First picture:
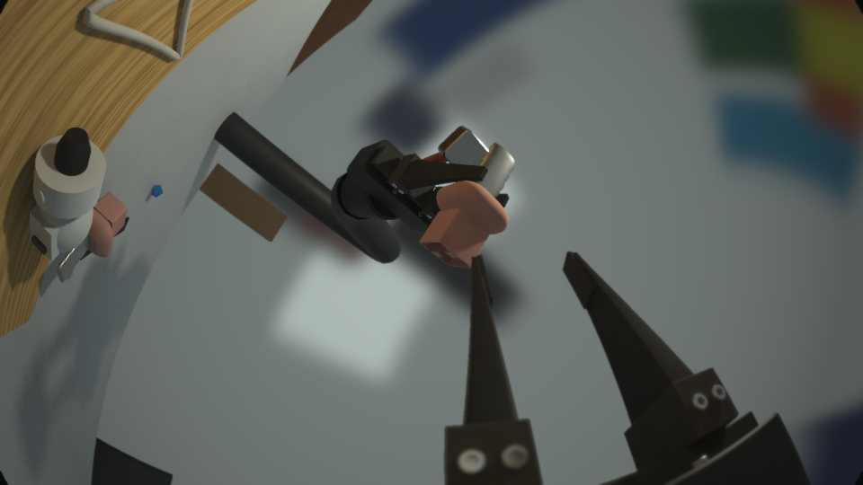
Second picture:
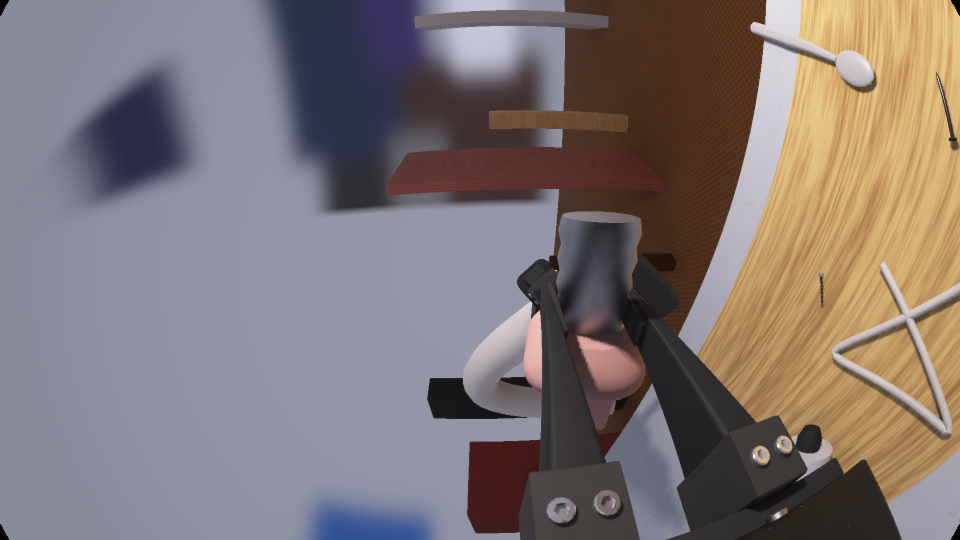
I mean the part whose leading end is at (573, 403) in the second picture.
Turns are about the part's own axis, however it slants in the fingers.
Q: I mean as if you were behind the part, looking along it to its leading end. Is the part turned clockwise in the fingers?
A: Yes
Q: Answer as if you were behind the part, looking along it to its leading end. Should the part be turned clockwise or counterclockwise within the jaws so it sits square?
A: Counterclockwise
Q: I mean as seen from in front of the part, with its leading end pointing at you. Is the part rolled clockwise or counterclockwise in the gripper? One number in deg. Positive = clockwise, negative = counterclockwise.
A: -12
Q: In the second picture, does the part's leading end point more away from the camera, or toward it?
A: Away
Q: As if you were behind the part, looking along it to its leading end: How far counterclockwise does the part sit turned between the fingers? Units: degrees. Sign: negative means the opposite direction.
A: -12
